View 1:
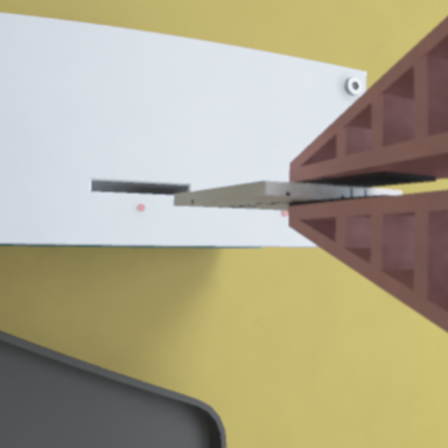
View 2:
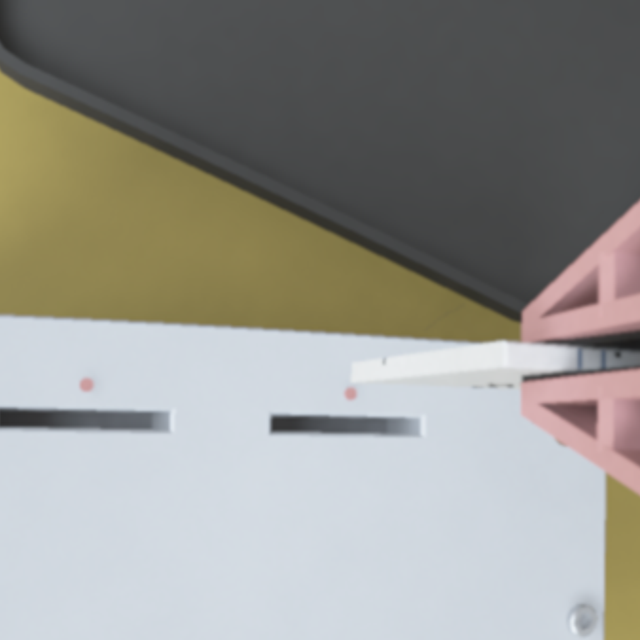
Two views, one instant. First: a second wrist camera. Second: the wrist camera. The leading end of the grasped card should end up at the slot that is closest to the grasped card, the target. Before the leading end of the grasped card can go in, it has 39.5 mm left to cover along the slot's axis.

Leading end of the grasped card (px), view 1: (234, 202)
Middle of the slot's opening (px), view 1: (141, 188)
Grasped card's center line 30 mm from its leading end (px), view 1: (331, 193)
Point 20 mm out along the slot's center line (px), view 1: (171, 182)
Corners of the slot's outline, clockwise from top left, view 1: (91, 179), (189, 185), (188, 196), (91, 191)
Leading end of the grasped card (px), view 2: (448, 377)
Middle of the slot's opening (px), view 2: (349, 424)
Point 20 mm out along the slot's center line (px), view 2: (409, 422)
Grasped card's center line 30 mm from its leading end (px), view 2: (608, 363)
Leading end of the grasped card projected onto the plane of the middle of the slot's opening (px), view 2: (320, 391)
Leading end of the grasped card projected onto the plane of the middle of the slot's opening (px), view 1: (159, 208)
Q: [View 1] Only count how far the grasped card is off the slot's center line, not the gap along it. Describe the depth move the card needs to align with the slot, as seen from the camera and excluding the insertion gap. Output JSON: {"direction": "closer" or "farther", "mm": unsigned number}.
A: {"direction": "closer", "mm": 4.0}
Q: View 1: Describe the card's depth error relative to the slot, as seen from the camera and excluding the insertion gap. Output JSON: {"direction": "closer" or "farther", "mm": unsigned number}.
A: {"direction": "farther", "mm": 4.0}
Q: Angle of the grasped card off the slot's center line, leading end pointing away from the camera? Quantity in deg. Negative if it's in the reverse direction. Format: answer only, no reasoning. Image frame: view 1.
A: -1
